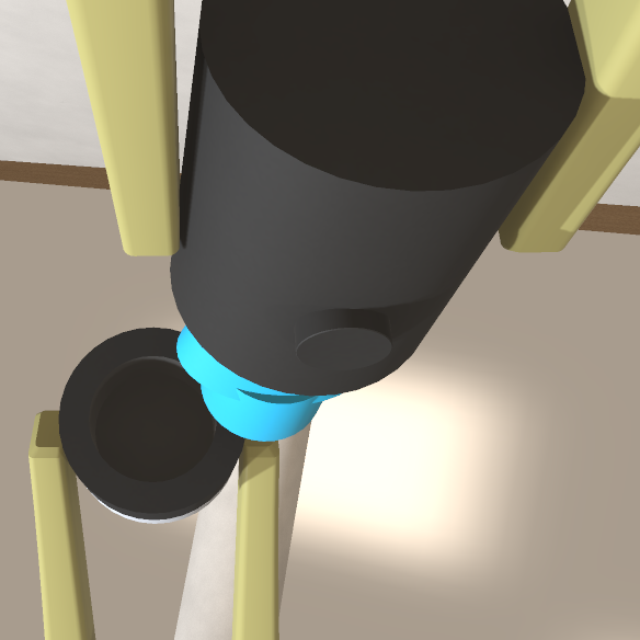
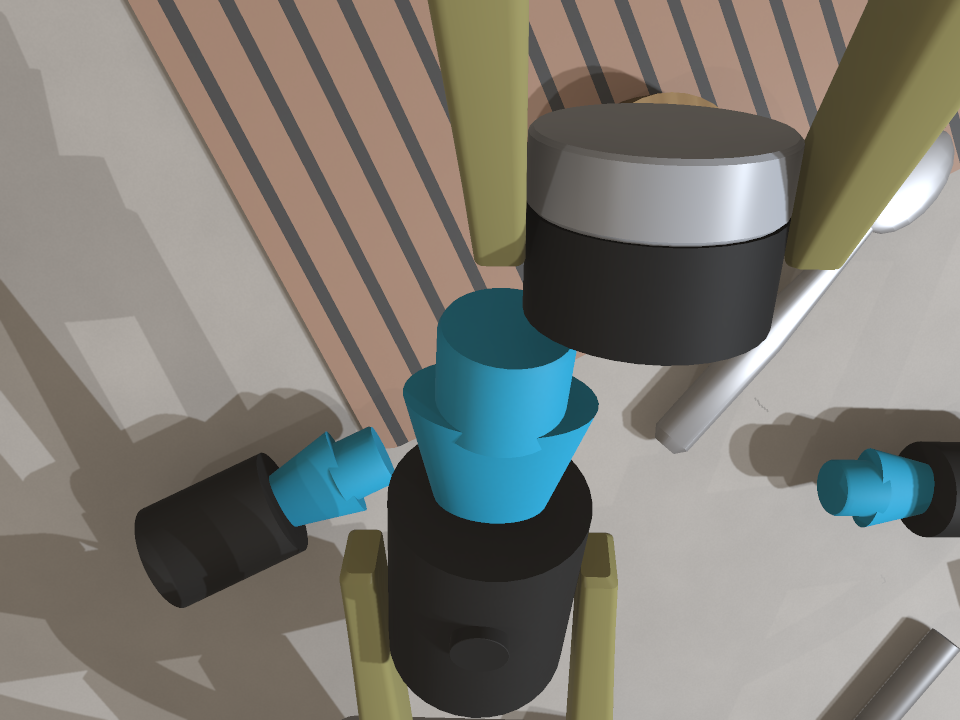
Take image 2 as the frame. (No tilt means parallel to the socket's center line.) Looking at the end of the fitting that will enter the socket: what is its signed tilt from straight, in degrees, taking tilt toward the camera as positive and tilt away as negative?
11.3°
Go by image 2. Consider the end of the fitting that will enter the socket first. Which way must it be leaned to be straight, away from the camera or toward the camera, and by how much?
Away from the camera, 11.3°
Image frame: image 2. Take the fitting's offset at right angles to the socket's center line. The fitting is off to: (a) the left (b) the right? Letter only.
a
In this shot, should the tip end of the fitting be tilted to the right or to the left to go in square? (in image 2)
It should be tilted to the left.
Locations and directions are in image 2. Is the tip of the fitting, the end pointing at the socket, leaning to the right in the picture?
Yes
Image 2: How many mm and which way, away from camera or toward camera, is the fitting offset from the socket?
3 mm away from the camera.
